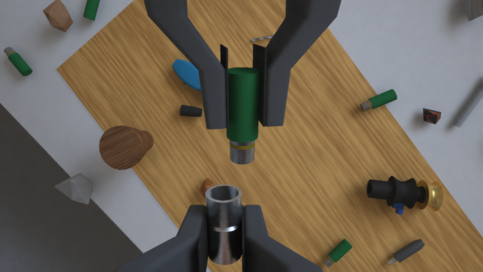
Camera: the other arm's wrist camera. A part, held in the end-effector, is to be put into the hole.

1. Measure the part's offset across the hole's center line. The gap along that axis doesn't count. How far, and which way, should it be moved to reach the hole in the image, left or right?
7.8 mm left

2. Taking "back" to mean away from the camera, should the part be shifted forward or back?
forward

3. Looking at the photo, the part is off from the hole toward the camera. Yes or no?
No

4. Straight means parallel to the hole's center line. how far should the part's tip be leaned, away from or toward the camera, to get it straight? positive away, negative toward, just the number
-4°
